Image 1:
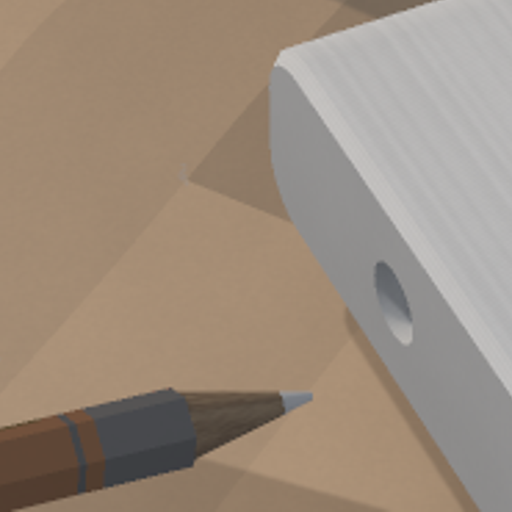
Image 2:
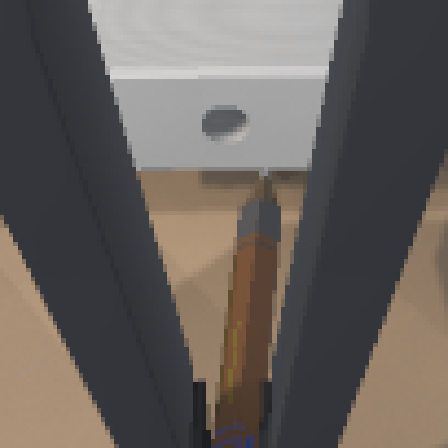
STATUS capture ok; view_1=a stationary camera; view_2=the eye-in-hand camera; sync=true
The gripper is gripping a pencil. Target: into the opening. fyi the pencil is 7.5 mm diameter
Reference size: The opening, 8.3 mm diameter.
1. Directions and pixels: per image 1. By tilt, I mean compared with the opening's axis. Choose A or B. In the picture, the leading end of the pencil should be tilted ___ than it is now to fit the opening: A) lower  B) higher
B

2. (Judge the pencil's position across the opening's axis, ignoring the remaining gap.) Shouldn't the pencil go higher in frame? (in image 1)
Yes

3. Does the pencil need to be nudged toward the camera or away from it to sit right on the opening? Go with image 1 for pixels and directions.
Away from it

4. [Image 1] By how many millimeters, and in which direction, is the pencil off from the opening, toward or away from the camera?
4.3 mm toward the camera

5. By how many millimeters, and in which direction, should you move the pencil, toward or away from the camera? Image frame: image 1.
4.3 mm away from the camera
